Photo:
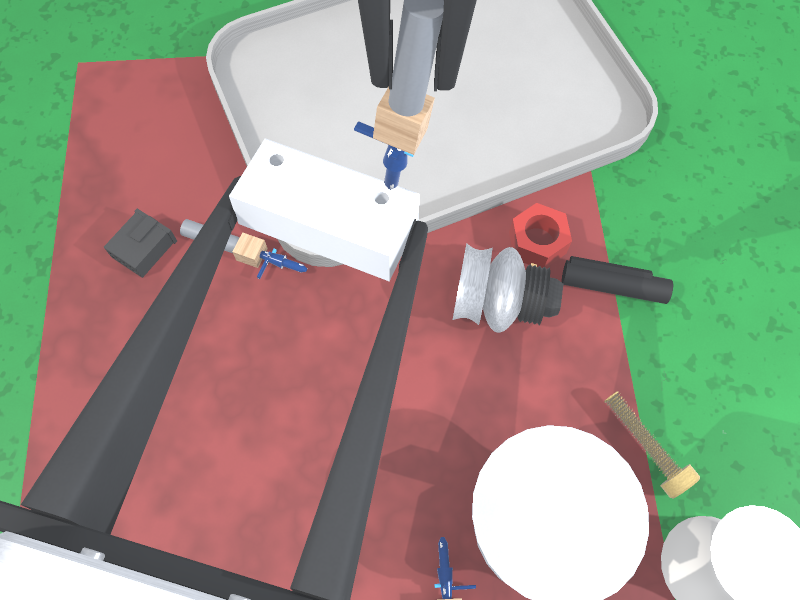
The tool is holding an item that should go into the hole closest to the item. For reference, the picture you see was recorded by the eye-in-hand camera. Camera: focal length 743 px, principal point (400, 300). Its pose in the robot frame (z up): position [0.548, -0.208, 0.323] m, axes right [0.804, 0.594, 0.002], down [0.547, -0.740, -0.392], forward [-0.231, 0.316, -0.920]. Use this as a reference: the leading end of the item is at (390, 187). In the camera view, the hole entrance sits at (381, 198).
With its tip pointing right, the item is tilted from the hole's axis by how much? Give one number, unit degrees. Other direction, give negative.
-6
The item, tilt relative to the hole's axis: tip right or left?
Left
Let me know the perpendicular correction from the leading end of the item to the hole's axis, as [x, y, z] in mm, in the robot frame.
[-0.8, -3.0, 0.1]
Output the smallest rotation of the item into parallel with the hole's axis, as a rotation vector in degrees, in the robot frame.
[4, -5, 0]
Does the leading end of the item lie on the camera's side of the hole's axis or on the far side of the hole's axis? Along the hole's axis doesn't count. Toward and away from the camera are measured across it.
Far side
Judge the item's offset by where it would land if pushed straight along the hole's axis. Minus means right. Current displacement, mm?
-2 mm
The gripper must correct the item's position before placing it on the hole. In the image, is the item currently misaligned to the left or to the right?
To the right
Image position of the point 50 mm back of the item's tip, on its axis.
(414, 56)
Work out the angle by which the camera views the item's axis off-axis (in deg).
35°
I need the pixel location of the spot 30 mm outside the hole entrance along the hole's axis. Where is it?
(380, 129)
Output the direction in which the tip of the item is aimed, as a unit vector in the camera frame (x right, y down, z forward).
[-0.12, 0.43, 0.89]
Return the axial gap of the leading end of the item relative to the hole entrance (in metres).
0.003 m
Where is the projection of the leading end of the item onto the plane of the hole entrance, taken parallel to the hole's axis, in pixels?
(390, 192)
